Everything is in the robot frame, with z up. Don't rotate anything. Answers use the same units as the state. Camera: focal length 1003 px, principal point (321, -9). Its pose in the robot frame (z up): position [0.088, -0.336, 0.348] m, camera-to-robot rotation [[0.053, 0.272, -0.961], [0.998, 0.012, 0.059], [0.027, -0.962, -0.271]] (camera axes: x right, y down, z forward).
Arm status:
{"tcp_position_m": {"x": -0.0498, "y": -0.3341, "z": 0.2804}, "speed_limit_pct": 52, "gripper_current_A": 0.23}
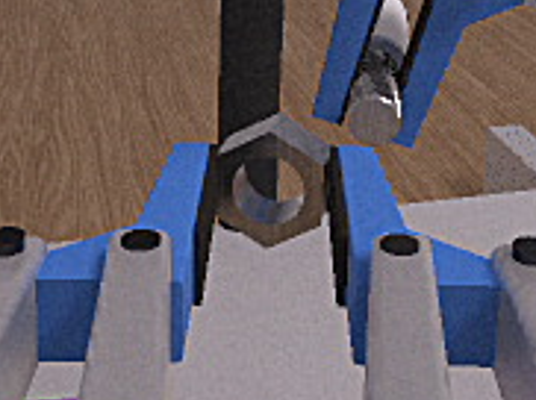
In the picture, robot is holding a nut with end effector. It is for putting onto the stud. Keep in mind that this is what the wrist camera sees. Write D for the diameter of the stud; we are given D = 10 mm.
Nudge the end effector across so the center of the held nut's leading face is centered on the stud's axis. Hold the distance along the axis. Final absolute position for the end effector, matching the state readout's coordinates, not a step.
{"x": -0.0480, "y": -0.3199, "z": 0.2795}
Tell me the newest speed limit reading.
52%
